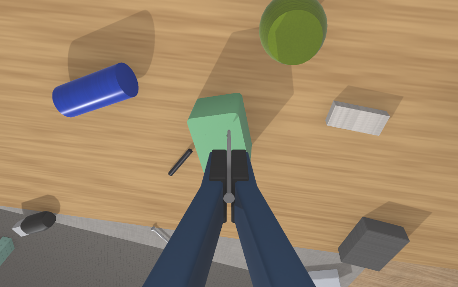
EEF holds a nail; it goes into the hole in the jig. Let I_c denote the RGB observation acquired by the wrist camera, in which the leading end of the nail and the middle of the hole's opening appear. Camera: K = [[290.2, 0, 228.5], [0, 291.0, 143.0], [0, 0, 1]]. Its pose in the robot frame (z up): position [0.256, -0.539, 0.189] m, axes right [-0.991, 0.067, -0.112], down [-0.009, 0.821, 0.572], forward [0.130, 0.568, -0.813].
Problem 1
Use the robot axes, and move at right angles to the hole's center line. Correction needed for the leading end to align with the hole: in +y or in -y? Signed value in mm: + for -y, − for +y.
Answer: -6.7
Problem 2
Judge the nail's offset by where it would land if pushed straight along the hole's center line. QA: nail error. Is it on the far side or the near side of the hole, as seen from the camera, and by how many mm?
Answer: Near side, 6.7 mm
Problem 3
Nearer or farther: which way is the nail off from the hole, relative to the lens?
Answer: Nearer
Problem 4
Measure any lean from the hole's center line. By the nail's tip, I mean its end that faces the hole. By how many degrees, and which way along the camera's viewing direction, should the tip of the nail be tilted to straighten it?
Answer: 10° toward the camera
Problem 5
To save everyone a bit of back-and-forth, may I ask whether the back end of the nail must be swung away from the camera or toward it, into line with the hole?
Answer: Away
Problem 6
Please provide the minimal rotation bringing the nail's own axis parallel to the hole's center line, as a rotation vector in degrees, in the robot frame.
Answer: [-8, 7, 0]
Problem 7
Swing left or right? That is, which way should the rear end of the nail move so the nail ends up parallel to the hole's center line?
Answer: left
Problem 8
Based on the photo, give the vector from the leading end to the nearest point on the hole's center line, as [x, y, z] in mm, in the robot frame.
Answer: [1.0, 6.7, 0.0]
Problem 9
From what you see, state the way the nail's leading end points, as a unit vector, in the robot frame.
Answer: [0.12, 0.14, -0.98]
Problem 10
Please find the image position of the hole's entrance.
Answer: [228, 135]
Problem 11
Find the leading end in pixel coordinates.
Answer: [229, 129]
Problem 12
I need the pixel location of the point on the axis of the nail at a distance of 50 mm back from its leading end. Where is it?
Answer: [229, 170]
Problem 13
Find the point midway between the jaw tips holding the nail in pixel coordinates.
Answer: [228, 170]
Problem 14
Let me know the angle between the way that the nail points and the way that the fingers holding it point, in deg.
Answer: 0°
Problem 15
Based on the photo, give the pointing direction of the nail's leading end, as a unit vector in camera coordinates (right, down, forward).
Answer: [0.00, -0.45, 0.89]
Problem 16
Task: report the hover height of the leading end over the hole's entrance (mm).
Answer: 2.7 mm
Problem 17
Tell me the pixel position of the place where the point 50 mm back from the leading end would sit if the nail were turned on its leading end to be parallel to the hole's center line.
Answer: [217, 182]
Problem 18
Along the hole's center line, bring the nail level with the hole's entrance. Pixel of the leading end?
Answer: [229, 127]
